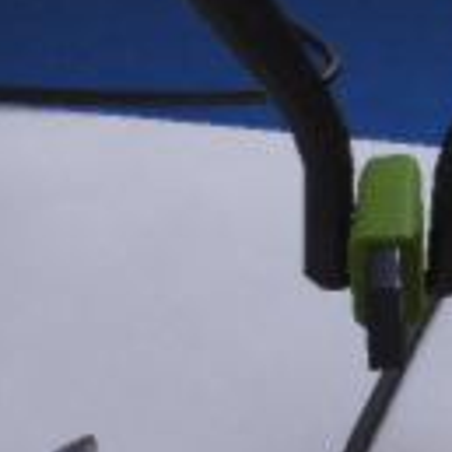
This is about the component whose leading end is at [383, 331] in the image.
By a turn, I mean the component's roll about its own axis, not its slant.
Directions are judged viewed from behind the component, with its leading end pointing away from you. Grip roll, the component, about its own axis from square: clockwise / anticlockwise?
Clockwise
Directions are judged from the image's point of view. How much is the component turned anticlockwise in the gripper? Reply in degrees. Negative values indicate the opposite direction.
6.6
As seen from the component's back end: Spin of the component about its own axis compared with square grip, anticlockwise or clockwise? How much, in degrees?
6.6 degrees clockwise
